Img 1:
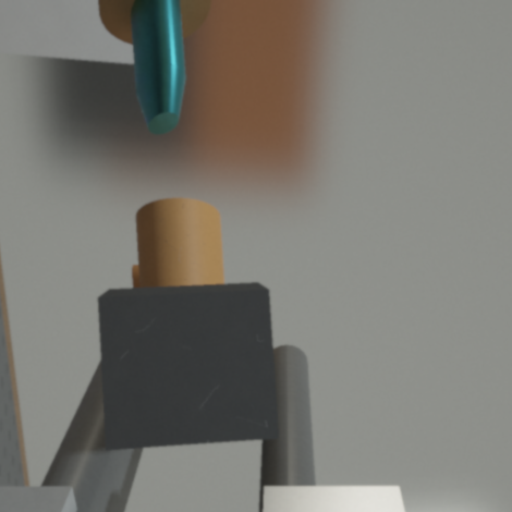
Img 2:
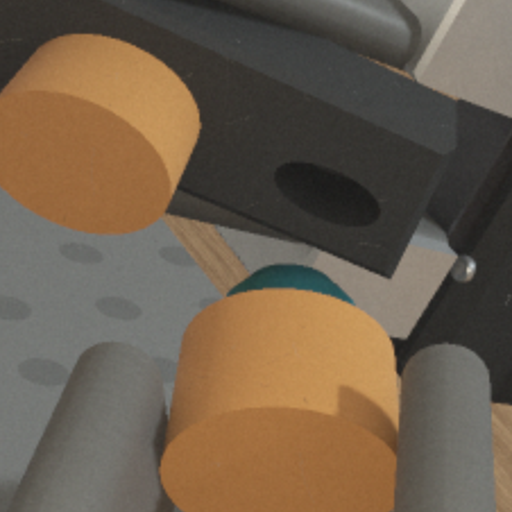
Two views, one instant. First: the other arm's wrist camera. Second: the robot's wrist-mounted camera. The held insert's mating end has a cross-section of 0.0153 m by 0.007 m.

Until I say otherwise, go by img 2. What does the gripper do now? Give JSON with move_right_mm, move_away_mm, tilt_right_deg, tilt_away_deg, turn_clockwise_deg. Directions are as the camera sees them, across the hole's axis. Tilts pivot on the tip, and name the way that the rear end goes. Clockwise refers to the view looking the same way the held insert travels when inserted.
{"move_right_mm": 2.2, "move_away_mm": 0.3, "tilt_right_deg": -5, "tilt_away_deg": -1, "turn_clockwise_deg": 17}
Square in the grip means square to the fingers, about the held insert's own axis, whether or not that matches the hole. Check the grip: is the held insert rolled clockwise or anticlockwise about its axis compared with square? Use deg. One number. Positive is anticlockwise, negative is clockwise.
-8
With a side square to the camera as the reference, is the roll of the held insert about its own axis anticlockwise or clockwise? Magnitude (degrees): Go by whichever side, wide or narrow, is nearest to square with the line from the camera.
Clockwise, 2°
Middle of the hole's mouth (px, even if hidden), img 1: (173,303)
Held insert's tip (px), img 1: (163,123)
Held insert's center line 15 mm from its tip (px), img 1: (155,26)
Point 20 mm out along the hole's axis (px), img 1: (165,173)
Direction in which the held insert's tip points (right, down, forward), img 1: [0.07, 1.00, 0.04]
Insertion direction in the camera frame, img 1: [0.07, 1.00, -0.04]
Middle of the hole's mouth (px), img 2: (327,194)
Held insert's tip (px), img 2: (292,280)
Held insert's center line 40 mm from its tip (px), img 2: (283,476)
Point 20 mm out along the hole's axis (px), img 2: (315,255)
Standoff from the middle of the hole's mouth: 28.7 mm
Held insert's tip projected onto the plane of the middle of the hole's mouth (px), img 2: (312,189)
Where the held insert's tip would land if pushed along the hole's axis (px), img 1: (174,305)
